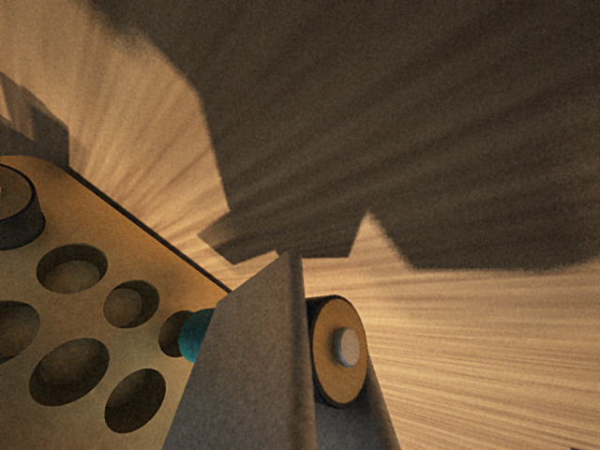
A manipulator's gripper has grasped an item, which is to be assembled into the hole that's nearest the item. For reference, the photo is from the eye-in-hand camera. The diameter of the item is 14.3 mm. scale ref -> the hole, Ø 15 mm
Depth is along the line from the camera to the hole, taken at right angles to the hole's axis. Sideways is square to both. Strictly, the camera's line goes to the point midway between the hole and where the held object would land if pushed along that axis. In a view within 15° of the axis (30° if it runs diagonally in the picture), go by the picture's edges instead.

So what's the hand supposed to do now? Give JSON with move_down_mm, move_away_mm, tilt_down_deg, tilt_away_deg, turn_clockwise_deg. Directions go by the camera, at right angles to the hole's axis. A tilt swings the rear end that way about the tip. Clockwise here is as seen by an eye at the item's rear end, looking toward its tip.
{"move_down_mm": 0.0, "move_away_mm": 0.0, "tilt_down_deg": 0, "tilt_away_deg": 0, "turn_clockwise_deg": 0}
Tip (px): (204, 334)
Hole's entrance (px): (182, 332)
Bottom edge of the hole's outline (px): (175, 357)
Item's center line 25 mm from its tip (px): (249, 338)
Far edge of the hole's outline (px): (202, 334)
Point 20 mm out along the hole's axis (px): (205, 334)
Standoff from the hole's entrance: 19.0 mm
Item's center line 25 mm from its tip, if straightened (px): (249, 338)
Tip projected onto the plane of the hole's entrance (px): (182, 332)
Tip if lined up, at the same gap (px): (204, 334)
